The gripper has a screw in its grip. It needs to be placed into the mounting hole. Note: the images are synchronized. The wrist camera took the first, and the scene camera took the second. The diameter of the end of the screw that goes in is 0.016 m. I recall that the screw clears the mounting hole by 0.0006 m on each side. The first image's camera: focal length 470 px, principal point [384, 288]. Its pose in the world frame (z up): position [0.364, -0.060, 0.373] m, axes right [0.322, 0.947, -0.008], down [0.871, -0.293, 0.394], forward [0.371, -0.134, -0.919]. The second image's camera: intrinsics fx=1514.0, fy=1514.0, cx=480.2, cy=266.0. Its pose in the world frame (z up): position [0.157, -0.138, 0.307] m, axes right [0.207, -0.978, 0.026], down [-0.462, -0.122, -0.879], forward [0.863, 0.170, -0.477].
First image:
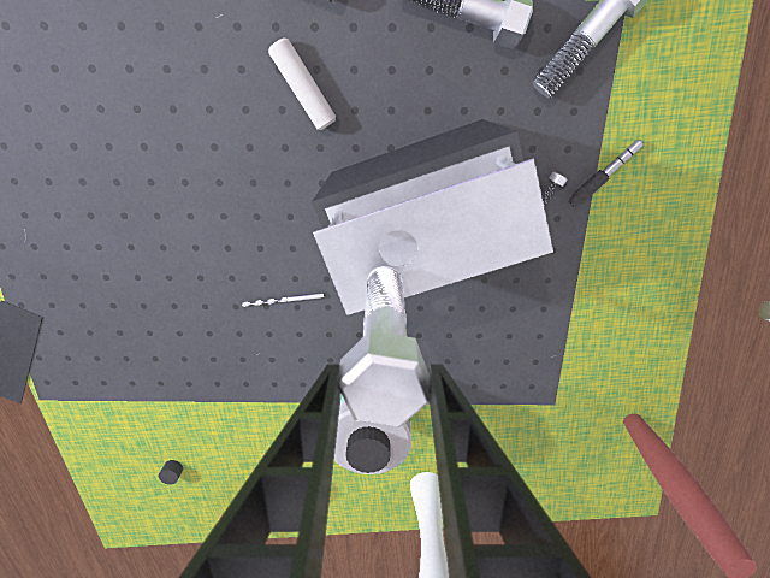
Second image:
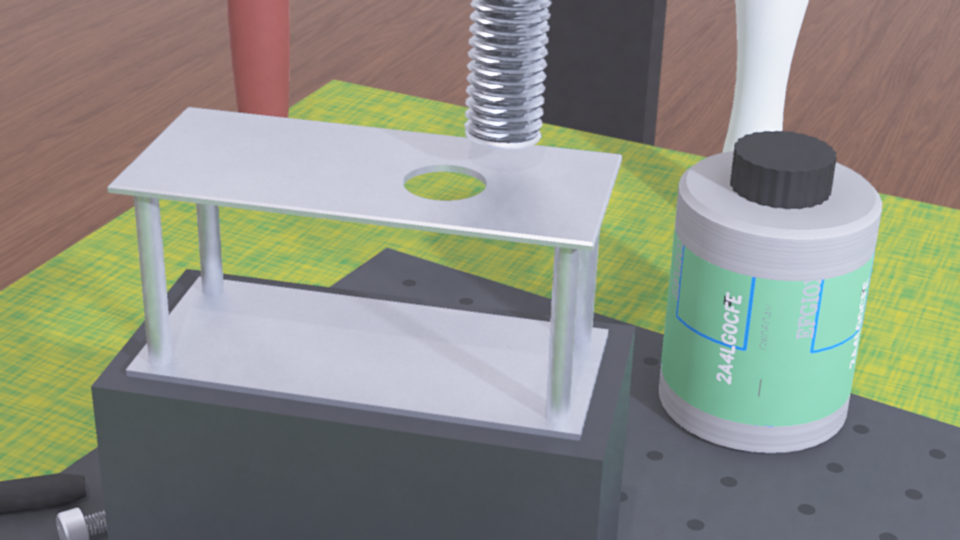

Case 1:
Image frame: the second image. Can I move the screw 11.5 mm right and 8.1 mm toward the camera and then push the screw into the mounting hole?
No. That move goes the wrong way. Swing the screw's back end 3 deg toward the camera, pivoting on its leading end. Shift the screw 11.5 mm left and 8.1 mm toward the camera. Then push it straight in.
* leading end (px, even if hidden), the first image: [385, 281]
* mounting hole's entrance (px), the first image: [398, 249]
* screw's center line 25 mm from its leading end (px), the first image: [385, 309]
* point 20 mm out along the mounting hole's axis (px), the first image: [399, 264]
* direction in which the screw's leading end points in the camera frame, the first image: [0.00, -0.45, 0.89]
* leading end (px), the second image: [502, 137]
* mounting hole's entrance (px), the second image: [444, 182]
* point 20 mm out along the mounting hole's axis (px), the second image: [446, 90]
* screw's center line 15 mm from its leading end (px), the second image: [506, 66]
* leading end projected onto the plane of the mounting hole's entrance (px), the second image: [501, 167]
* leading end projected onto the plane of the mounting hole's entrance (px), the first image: [385, 276]
